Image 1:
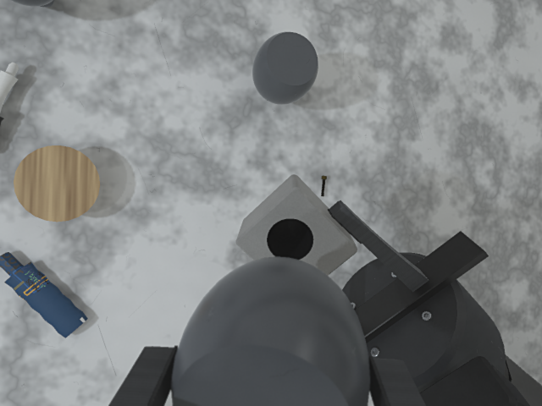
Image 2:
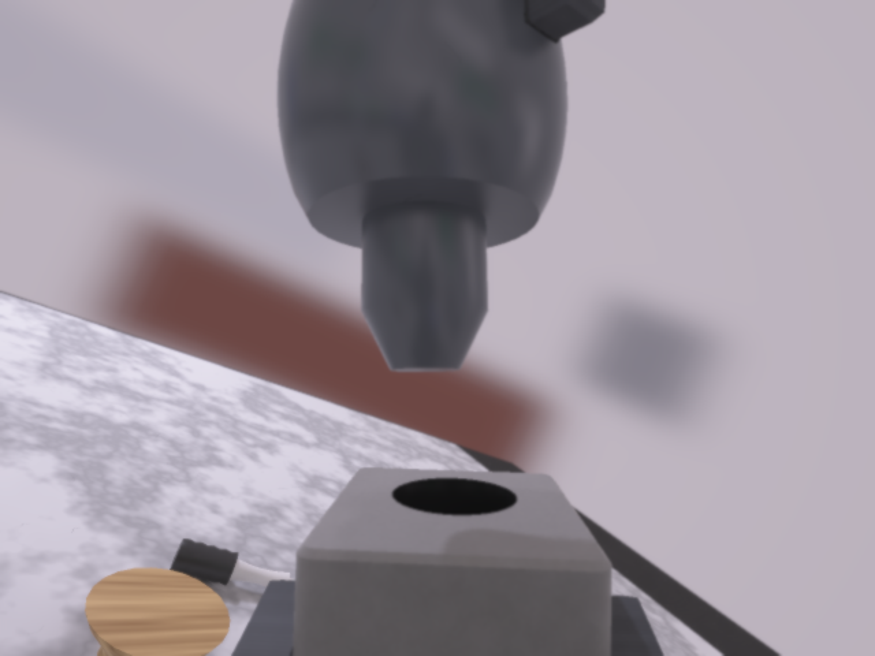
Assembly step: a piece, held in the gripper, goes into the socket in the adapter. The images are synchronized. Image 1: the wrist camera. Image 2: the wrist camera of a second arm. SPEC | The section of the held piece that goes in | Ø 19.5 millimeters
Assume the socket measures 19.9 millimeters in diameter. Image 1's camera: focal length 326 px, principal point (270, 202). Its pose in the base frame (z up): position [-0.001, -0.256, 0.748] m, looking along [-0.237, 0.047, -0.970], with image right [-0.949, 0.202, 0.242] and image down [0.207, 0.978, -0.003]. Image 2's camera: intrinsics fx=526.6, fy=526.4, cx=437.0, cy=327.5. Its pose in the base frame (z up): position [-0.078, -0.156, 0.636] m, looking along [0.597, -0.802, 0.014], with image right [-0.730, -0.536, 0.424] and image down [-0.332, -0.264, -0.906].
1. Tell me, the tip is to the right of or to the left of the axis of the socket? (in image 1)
left

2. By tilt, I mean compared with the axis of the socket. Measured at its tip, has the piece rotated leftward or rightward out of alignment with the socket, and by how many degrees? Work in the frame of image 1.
Rightward, 6.3°

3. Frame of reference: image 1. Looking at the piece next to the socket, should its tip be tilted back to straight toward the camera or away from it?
Its tip should be tilted back toward the camera.

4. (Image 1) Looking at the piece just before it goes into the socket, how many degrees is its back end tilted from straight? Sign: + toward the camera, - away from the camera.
+3.4°

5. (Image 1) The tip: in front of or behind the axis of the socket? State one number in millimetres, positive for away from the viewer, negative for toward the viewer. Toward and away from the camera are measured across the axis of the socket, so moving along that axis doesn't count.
6
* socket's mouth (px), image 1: (290, 240)
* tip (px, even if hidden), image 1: (289, 277)
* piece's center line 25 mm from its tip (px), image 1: (281, 316)
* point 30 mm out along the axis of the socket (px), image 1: (291, 276)
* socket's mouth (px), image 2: (454, 494)
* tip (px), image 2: (425, 370)
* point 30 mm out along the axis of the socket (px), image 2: (459, 305)
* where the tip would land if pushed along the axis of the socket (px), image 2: (421, 501)
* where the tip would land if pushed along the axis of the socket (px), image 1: (288, 254)

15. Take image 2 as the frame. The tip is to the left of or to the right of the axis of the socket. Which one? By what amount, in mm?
5 mm left

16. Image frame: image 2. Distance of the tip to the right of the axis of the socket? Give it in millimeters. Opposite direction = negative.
-5
